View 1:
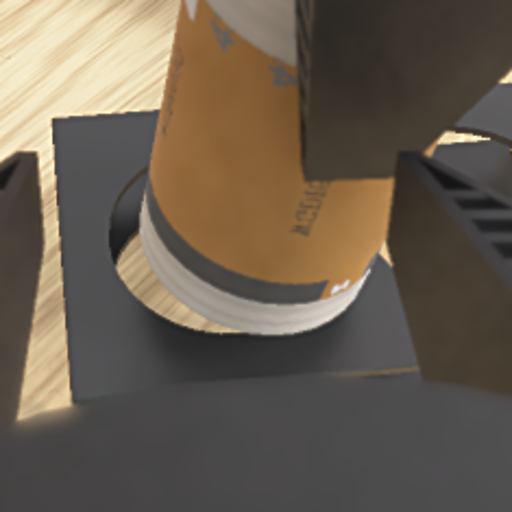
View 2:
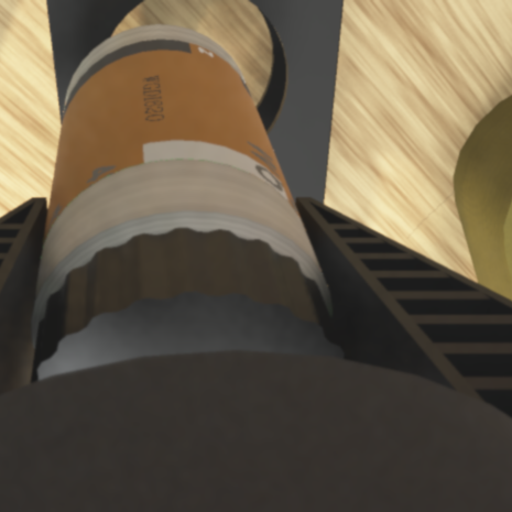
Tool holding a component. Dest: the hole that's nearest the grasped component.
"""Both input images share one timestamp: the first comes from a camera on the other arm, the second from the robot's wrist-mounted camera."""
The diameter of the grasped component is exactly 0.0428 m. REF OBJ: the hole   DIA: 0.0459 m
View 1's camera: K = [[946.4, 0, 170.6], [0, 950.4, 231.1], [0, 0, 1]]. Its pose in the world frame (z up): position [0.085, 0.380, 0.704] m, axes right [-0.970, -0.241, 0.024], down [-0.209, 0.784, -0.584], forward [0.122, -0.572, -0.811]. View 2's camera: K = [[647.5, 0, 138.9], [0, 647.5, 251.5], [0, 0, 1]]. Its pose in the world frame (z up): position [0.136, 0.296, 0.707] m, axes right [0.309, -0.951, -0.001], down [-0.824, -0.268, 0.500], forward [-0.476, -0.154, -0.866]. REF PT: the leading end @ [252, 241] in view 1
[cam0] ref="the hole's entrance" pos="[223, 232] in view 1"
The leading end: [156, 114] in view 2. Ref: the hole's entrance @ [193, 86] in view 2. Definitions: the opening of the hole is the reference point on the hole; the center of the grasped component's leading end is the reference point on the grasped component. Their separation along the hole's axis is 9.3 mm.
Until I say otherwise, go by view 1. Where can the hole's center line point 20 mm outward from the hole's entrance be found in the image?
[230, 168]
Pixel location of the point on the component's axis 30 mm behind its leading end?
[291, 129]
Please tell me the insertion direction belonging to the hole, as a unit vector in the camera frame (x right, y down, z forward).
[-0.02, 0.58, 0.81]
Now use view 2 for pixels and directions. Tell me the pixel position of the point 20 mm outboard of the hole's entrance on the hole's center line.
[199, 112]
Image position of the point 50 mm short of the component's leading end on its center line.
[170, 239]
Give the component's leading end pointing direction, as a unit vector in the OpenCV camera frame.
[-0.03, -0.60, 0.80]
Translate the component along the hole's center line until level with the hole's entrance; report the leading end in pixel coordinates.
[156, 102]
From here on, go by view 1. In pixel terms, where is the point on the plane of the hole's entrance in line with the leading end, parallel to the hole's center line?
[248, 269]
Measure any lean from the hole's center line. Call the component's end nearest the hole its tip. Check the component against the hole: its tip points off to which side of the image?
Left
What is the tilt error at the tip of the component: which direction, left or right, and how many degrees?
Left, 6.5°
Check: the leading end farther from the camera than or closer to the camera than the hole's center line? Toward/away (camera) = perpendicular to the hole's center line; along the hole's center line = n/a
closer
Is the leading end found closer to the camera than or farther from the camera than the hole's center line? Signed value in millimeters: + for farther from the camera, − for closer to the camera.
-8
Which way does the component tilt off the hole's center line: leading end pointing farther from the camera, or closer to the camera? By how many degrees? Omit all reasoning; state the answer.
closer, 3.1 deg
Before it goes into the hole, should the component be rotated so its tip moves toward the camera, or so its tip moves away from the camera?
It should be rotated so its tip moves away from the camera.
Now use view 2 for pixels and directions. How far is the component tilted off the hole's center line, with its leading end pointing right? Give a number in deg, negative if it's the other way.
-0.3
